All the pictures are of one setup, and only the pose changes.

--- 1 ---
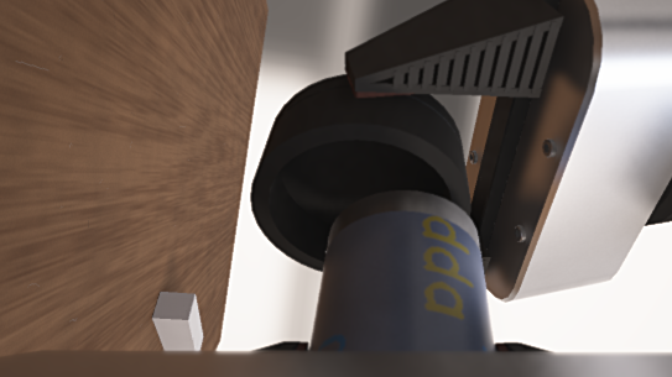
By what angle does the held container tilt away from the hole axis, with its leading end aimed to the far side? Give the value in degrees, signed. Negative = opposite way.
1.3
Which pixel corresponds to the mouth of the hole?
(361, 211)
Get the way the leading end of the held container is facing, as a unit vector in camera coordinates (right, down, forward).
[0.00, -0.61, 0.79]

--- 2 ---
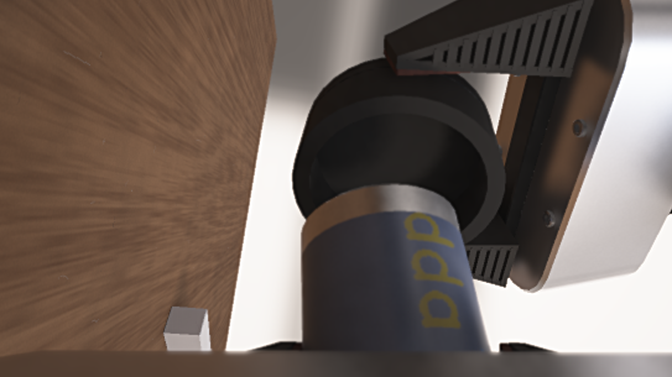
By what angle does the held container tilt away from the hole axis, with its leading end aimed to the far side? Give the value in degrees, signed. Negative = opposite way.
-13.8
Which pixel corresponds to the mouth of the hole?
(398, 189)
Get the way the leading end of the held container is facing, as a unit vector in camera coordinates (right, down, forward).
[-0.15, -0.75, 0.65]

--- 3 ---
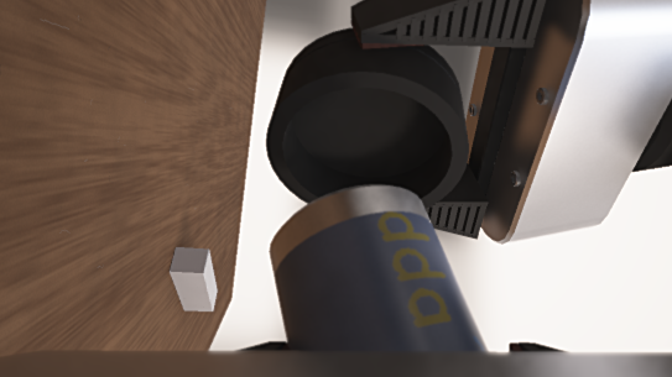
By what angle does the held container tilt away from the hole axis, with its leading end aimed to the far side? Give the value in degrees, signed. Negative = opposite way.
-6.6
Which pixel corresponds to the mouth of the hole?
(368, 156)
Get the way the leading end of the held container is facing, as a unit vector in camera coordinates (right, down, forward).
[-0.34, -0.74, 0.58]

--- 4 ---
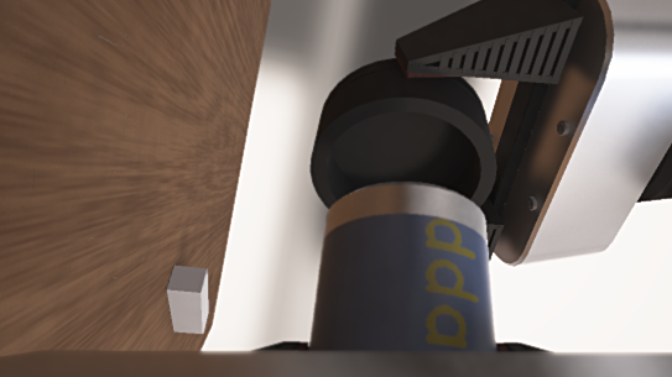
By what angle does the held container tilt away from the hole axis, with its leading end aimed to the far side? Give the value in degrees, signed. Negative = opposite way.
-15.6
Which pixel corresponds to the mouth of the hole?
(403, 175)
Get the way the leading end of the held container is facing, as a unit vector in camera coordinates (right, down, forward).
[0.02, -0.82, 0.58]

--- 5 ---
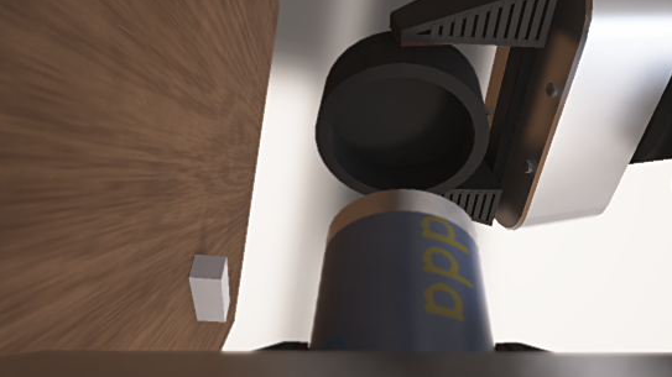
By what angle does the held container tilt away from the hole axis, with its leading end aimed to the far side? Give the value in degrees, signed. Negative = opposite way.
0.0
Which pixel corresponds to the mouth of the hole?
(402, 140)
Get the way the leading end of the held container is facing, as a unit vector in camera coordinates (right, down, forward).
[-0.01, -0.63, 0.78]

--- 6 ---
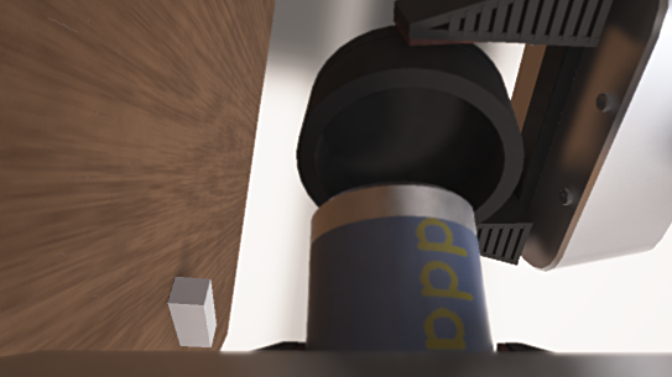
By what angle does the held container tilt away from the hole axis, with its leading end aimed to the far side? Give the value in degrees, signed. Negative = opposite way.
-19.3
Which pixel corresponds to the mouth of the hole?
(409, 167)
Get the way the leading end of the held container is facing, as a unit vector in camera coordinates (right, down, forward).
[-0.07, -0.85, 0.52]

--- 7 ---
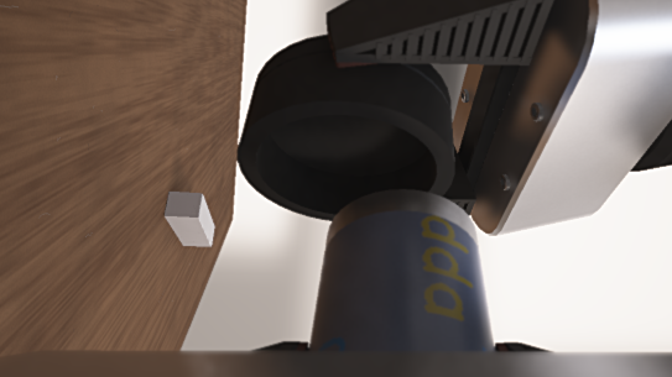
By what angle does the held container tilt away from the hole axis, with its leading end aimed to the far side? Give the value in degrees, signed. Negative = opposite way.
14.7
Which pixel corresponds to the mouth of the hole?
(347, 172)
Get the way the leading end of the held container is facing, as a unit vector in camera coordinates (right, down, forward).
[-0.01, -0.63, 0.78]

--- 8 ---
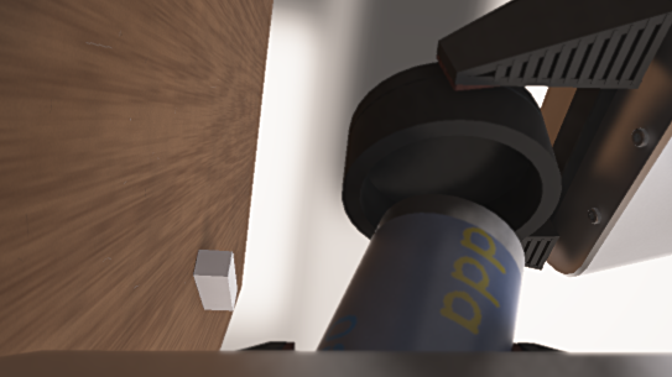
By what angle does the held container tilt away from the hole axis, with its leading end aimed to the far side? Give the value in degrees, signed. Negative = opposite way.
11.6
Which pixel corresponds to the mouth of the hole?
(450, 200)
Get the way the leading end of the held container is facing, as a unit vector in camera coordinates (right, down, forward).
[0.29, -0.56, 0.77]
